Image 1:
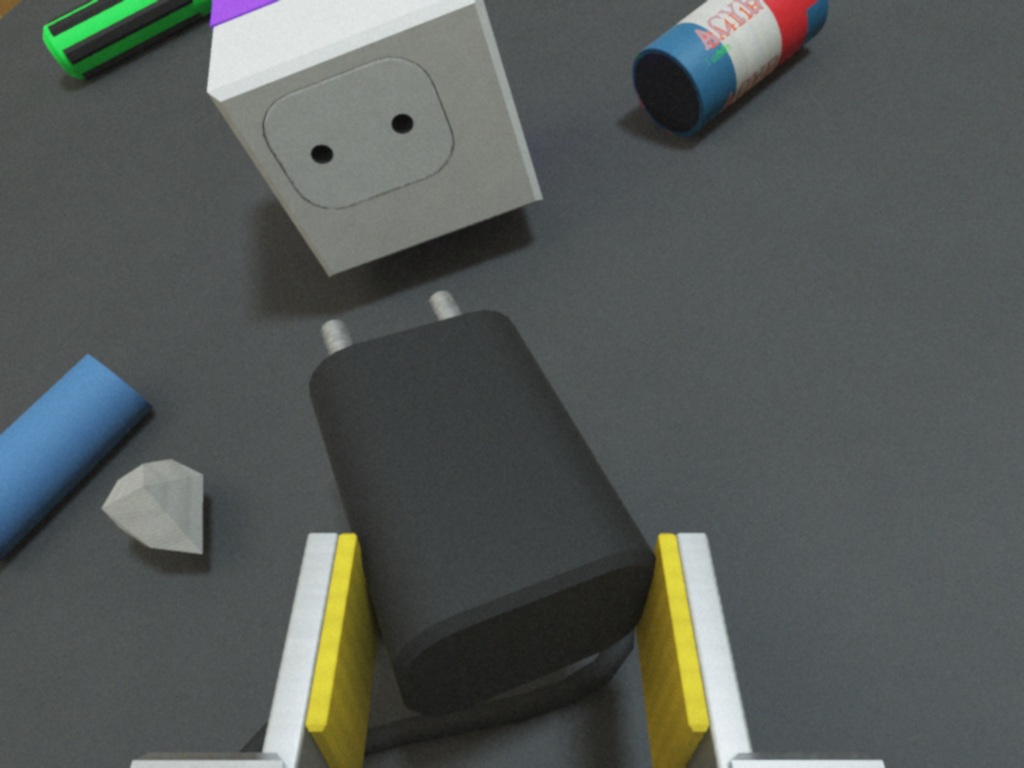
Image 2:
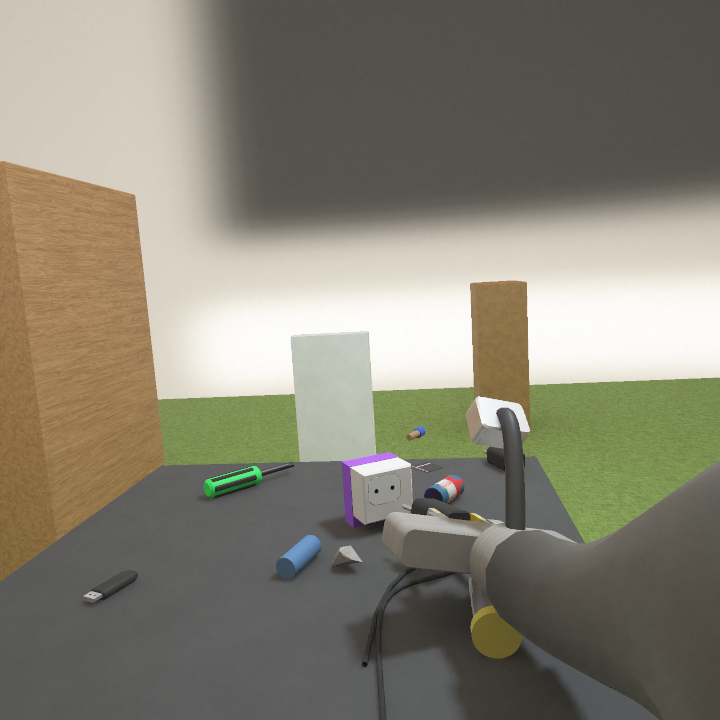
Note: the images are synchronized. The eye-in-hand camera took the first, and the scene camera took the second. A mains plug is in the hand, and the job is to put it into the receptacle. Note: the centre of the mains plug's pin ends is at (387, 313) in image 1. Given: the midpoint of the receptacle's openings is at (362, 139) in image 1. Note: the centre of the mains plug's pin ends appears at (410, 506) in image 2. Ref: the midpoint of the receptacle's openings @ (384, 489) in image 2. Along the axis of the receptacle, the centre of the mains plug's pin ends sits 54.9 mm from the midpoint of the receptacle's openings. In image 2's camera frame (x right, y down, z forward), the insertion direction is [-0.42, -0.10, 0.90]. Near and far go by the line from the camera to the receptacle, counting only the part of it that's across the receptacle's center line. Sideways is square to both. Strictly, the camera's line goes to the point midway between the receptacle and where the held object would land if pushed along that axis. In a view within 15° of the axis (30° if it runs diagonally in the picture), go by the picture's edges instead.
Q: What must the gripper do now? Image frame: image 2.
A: Tilt the mains plug's back end 7 degrees toward the bottom of the picture and 9 degrees nearer to the camera, pivoting on its tip. Roll it 16 degrees anticlockwise, as seen from its back end. Then slide it straight in.

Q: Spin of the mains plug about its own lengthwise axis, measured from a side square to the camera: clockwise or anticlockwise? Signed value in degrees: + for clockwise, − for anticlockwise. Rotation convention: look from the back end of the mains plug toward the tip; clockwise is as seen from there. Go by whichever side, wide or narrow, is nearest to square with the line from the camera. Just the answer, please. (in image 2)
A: -16
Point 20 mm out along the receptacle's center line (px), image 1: (369, 193)
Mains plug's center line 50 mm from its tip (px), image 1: (493, 552)
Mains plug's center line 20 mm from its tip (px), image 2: (424, 511)
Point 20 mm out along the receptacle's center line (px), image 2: (393, 495)
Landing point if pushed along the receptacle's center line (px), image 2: (384, 489)
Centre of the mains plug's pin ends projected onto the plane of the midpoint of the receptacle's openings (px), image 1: (362, 139)
